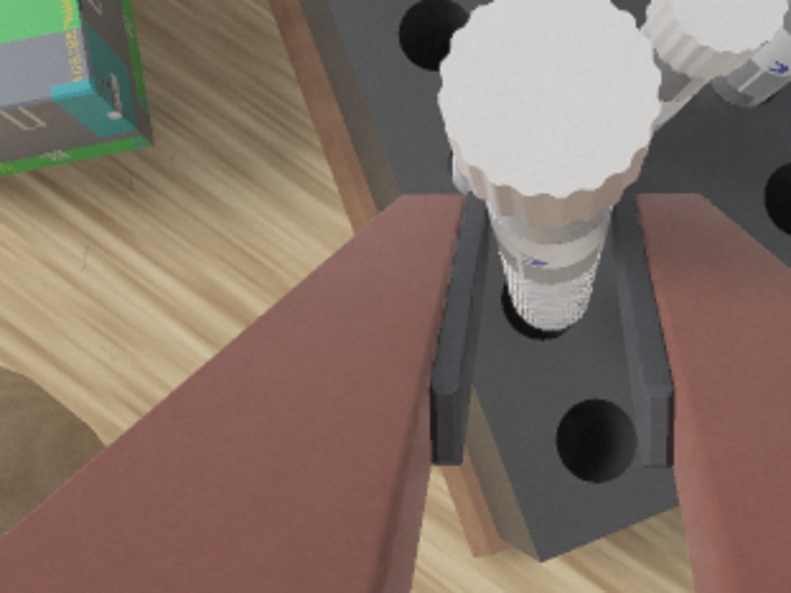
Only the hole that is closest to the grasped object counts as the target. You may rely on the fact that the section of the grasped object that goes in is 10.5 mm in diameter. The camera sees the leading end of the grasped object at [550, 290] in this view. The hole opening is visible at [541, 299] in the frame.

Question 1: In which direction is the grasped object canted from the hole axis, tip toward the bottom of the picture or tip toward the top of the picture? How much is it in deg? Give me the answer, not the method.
1 deg down

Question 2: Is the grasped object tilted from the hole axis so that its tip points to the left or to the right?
Right
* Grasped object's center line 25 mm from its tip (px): [550, 266]
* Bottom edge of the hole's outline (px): [541, 340]
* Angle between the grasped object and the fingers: 27 deg
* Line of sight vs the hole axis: 10 deg

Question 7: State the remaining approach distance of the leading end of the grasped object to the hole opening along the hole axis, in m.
Unclear from nearly end-on: probably 0.0000 to 0.0180 m. A look from the side would help.
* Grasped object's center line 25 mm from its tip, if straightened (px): [583, 268]
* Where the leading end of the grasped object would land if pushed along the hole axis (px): [536, 300]
